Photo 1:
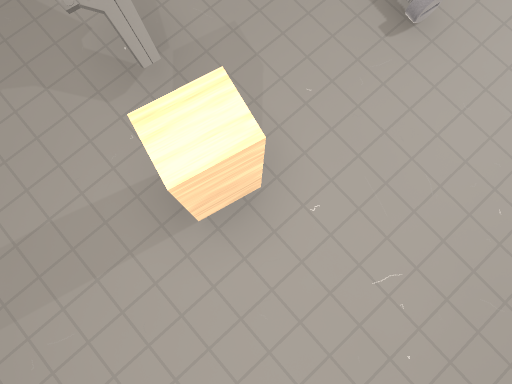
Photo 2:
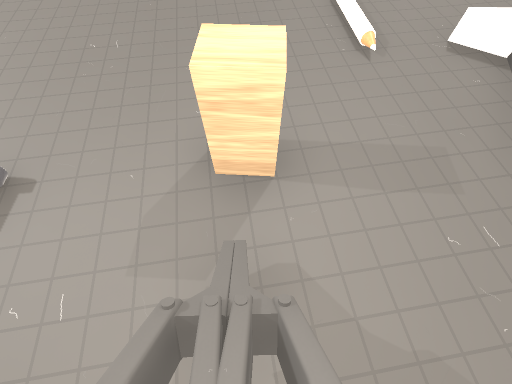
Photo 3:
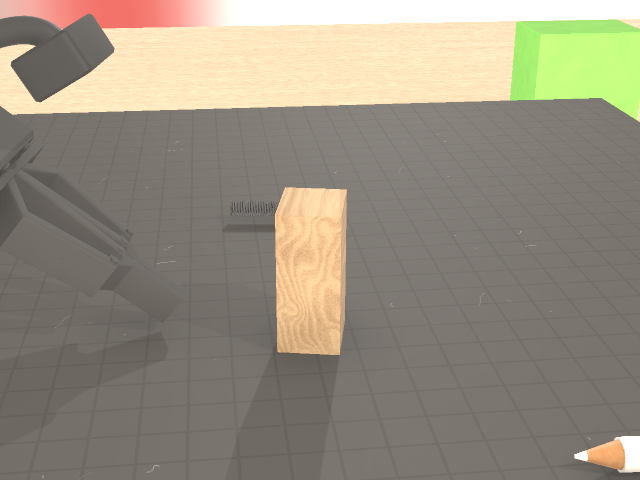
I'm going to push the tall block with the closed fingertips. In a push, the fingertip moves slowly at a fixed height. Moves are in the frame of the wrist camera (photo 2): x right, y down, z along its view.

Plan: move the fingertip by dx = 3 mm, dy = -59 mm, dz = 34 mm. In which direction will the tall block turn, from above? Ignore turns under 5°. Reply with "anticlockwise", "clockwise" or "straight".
straight

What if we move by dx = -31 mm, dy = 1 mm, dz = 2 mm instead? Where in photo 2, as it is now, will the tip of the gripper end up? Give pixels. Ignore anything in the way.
(177, 257)
